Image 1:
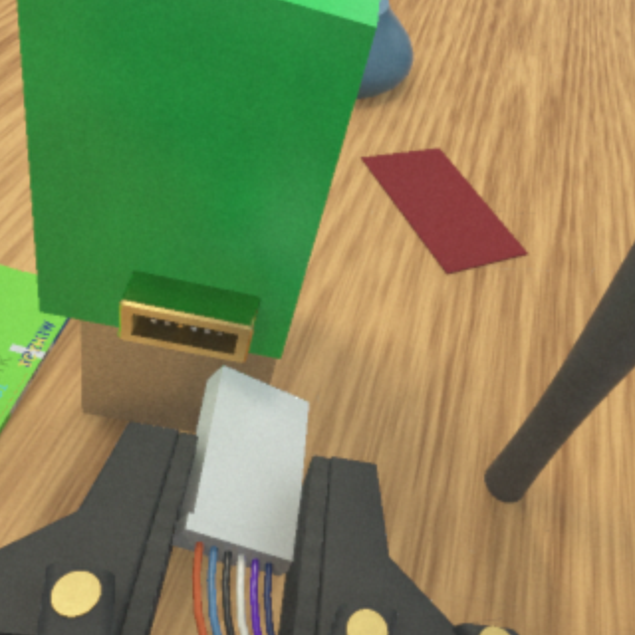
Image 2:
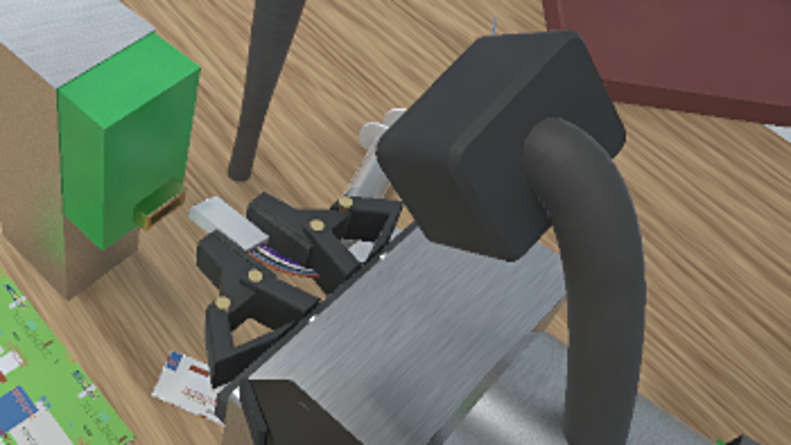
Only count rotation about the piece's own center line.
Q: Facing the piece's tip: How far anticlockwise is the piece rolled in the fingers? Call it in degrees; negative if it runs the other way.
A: 23
